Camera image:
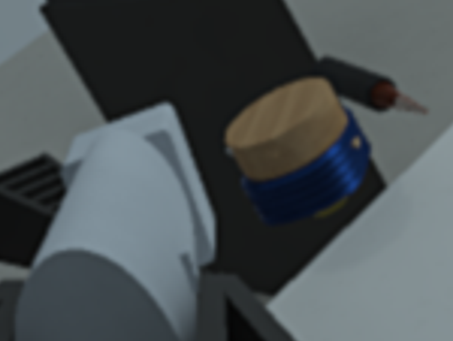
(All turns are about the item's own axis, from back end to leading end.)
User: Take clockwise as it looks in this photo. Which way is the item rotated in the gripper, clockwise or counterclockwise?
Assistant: counterclockwise
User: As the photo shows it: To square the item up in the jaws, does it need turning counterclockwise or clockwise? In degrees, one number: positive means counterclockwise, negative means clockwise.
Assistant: -19
